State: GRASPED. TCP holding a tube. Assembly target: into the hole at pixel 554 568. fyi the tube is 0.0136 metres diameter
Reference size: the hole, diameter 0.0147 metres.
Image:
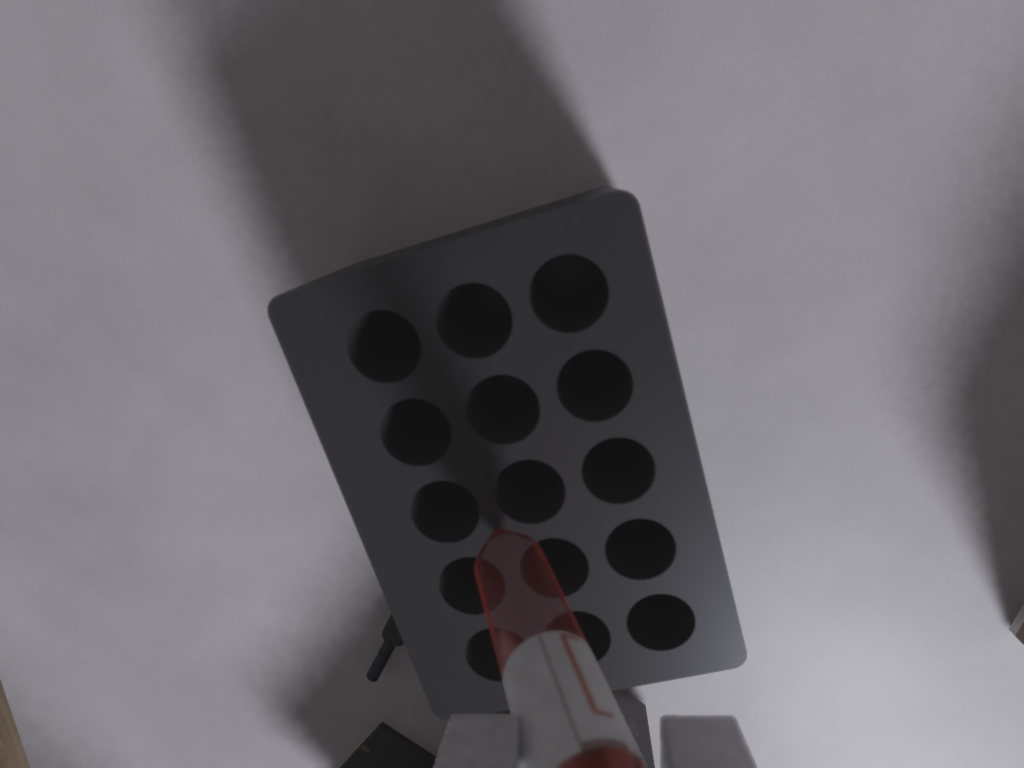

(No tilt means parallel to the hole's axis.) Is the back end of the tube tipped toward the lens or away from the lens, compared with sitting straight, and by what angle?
Toward the lens, 4°
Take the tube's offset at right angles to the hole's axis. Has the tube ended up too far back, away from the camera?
No
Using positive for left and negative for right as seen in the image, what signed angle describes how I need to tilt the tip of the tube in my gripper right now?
-15°
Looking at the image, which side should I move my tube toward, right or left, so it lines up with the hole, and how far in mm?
Right, 12 mm
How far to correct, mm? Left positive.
-12 mm
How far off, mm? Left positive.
12 mm
